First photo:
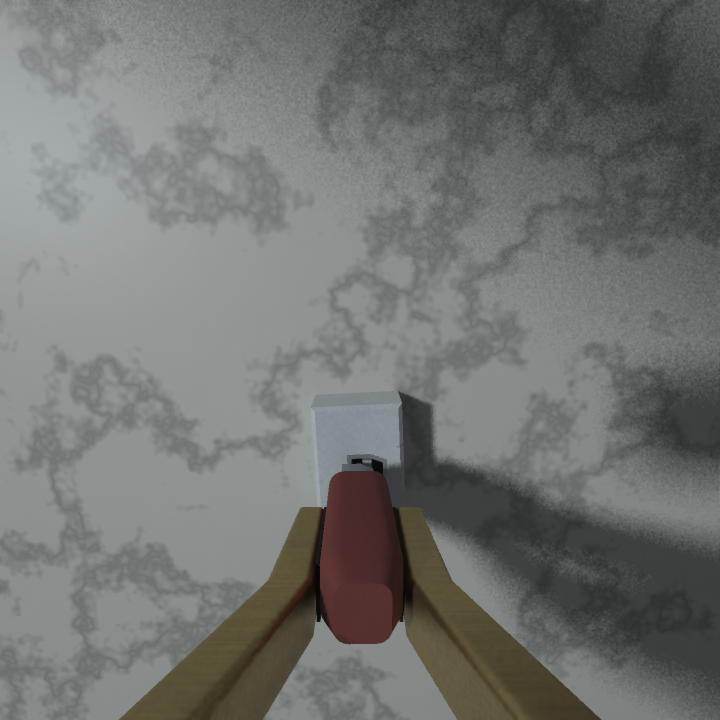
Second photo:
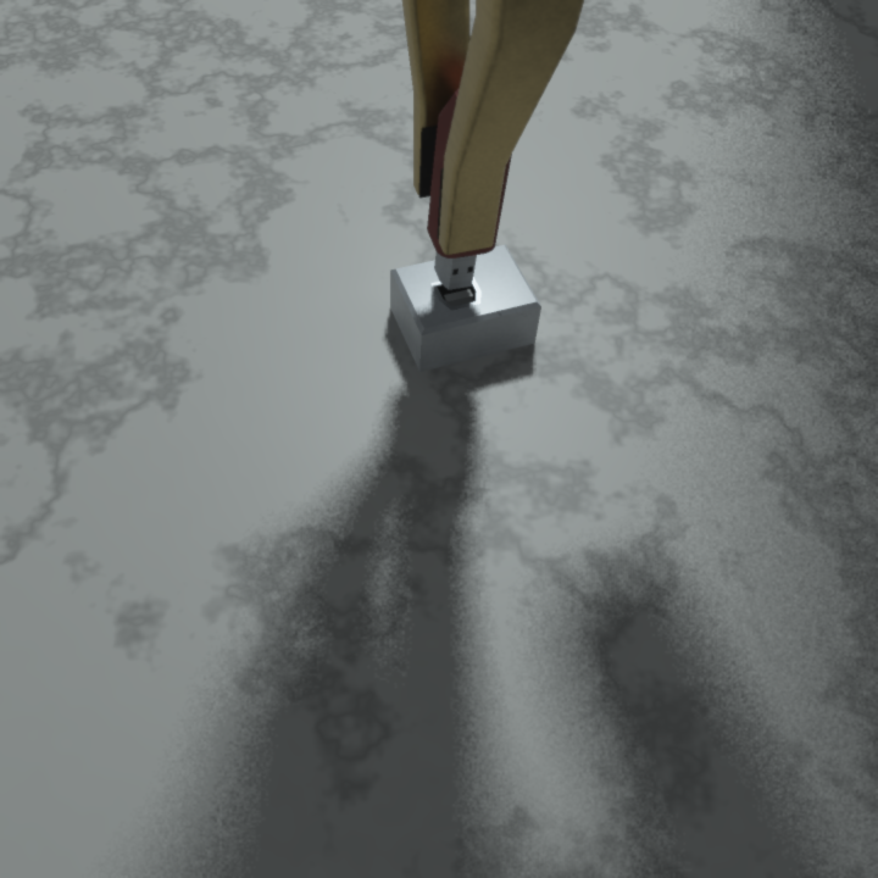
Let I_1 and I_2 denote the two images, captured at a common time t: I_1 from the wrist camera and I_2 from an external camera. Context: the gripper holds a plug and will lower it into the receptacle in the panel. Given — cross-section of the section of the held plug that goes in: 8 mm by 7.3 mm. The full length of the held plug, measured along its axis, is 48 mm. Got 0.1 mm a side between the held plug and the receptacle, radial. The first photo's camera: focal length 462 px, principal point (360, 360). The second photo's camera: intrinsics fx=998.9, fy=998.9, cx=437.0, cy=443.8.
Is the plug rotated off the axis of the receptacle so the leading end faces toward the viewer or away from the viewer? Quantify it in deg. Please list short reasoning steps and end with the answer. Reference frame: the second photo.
Leading end at (455, 277)
10 mm back along its center line: (459, 245)
If it were straight, that would be at (457, 244)
The difference has a component of 0.1 px toward the viewer
At about 3.09 px/mm, that's 0.1 / 3.09 = 0.0 mm
Its rear end leans asin(0.0 / 10) = 0° that way
Answer: 0°
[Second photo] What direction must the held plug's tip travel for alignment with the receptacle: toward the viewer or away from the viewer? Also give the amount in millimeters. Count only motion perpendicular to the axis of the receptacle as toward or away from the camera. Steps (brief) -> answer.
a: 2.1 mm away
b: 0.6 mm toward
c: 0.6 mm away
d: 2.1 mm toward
The second photo: leading end at (455, 277), receptacle at (458, 293)
The first photo: leading end at (357, 479), receptacle at (367, 474)
Let g be the gap along the axis, d the offset away from the second photo's camera, and s the offset to the right in the second photo
s ≈ -1.1 mm
In the second photo it looks 3.4 mm out along the axis: 0.71 g + 0.71 d = 3.4
In the first photo it looks -2.4 mm across the axis (right is positive): -0.92 d + 0.4 s = -2.4
Solving: g = 2.7 mm, d = 2.1 mm
Answer: d
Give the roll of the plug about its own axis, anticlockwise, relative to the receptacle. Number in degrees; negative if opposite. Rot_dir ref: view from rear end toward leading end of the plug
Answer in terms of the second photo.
-3
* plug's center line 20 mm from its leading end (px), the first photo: (359, 518)
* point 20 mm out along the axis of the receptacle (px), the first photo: (369, 515)
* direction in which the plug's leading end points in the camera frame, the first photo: [-0.02, -0.13, 0.99]
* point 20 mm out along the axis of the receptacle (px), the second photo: (464, 226)
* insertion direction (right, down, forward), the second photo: [-0.04, 0.59, 0.80]
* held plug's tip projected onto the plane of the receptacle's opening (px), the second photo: (454, 285)
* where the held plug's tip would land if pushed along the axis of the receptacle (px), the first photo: (357, 475)
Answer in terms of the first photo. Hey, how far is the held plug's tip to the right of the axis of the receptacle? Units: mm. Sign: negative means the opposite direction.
-2.4
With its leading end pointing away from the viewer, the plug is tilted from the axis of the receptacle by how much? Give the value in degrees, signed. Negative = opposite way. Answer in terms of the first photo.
2
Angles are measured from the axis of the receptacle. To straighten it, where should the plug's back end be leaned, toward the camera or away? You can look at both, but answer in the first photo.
It should be leaned away from the camera.
